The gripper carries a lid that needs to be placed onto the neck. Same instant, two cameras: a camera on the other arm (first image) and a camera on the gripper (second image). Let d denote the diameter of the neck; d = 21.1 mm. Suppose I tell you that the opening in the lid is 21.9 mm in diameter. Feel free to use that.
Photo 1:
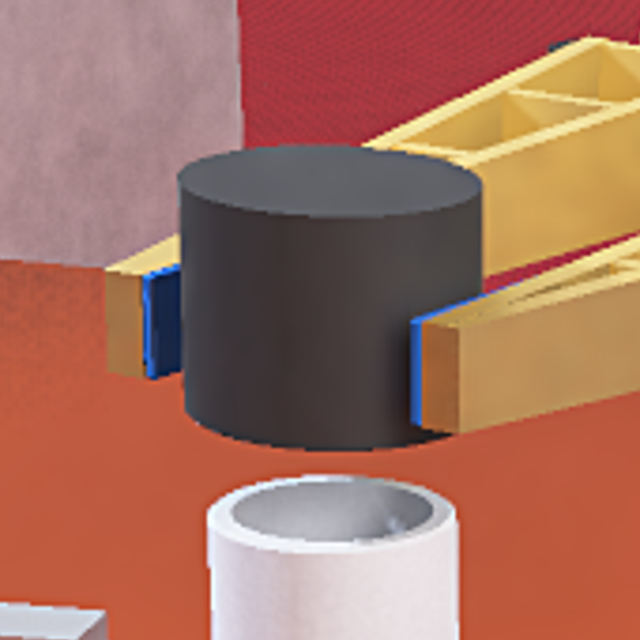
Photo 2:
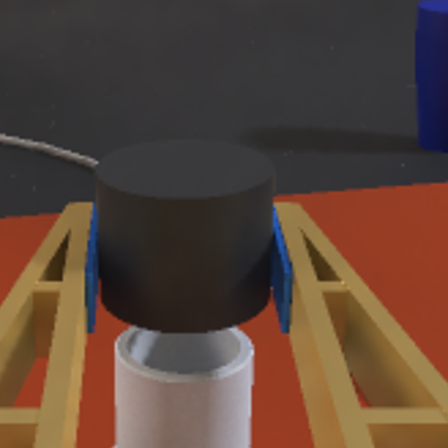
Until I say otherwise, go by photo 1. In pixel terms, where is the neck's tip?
(332, 510)
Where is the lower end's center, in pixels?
(334, 409)
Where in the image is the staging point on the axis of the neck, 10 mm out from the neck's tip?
(329, 398)
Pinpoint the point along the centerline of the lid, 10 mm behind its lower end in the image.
(333, 295)
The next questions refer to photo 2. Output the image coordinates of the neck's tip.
(183, 344)
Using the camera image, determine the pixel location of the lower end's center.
(184, 294)
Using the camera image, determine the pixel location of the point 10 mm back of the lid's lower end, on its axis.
(184, 232)
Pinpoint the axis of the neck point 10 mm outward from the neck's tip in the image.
(184, 285)
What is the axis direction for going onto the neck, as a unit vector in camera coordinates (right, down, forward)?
[0.00, 0.92, 0.40]
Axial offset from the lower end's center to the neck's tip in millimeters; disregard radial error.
8.9 mm
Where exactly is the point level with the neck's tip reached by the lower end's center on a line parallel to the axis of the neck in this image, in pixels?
(184, 347)
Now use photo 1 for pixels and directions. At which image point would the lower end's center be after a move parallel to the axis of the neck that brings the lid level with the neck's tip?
(337, 508)
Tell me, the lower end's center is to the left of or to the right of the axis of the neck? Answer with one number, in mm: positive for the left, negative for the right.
-0.5
